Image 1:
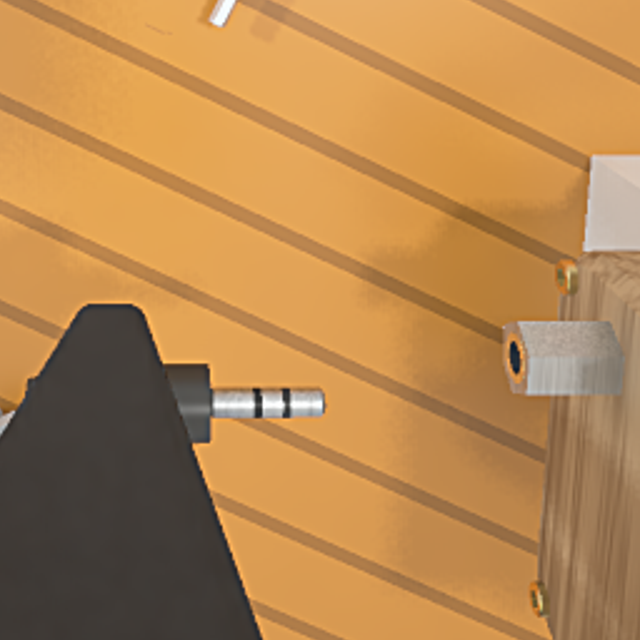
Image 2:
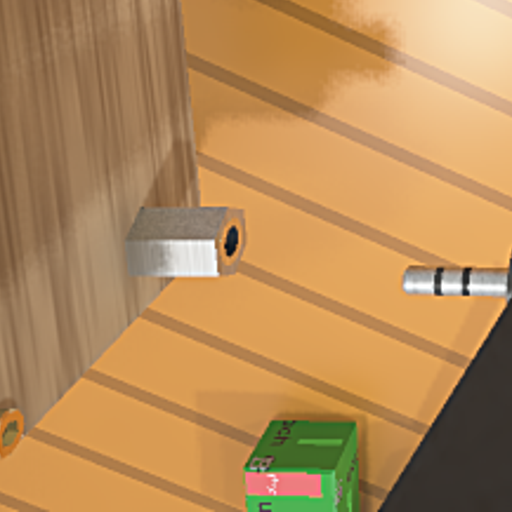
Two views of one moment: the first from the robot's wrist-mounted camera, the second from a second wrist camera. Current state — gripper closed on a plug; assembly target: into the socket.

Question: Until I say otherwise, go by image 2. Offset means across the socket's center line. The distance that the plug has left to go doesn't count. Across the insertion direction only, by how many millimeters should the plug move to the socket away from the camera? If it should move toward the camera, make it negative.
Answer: +9 mm
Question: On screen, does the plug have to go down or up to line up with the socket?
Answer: Up
